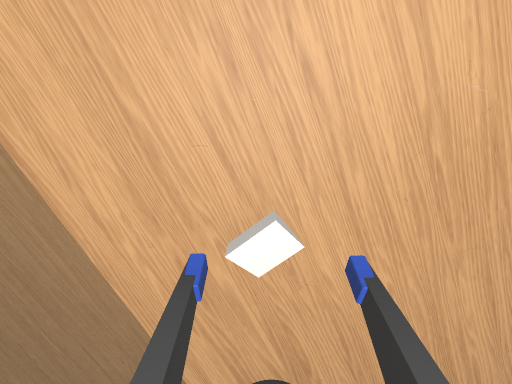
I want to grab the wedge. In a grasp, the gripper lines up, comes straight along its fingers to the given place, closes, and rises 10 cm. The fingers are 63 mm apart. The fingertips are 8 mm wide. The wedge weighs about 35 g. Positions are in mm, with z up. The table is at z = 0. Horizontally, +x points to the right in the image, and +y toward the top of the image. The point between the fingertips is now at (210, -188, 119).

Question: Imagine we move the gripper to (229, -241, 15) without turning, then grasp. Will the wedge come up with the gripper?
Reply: No
